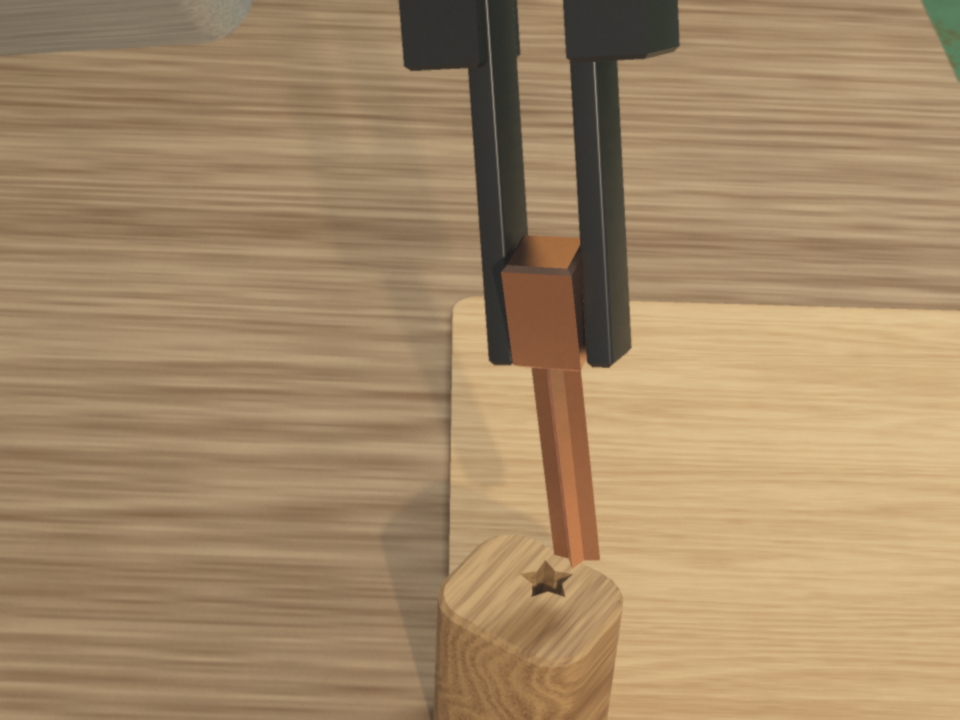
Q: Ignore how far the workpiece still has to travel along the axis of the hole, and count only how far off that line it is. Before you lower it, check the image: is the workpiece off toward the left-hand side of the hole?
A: No
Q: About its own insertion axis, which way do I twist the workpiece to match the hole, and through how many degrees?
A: Clockwise, through 16.1 degrees.
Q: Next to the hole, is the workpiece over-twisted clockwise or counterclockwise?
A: counterclockwise
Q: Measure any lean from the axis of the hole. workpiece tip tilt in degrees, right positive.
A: 9.7
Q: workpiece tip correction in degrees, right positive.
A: -9.7
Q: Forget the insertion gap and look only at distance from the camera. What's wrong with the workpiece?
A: Too close to the camera.
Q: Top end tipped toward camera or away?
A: away
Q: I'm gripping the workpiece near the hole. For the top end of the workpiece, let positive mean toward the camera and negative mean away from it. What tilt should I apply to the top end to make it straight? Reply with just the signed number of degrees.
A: 4.5
